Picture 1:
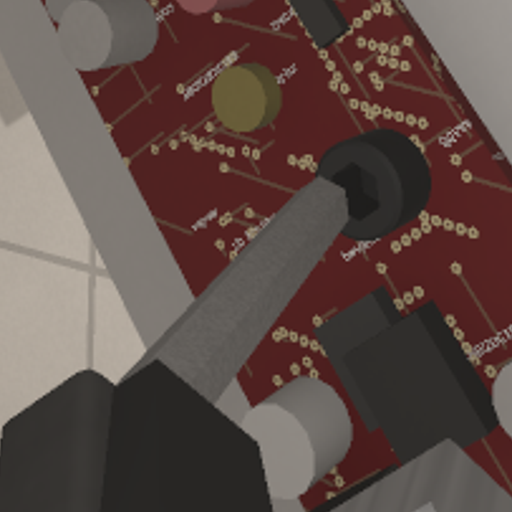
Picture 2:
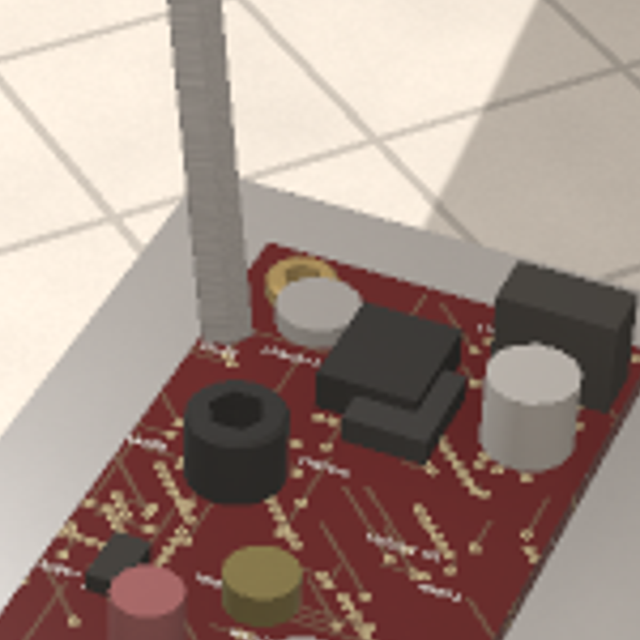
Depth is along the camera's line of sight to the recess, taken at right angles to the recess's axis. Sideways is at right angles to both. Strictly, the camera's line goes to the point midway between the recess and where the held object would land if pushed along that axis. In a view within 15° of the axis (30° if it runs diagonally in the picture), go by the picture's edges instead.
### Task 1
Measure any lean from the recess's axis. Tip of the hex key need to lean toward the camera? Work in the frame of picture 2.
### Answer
No

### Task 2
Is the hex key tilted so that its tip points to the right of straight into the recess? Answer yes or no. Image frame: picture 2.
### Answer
yes

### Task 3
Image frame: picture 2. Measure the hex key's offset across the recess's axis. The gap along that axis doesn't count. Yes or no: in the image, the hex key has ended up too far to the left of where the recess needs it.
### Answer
Yes

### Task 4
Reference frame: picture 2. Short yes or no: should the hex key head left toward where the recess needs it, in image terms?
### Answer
No
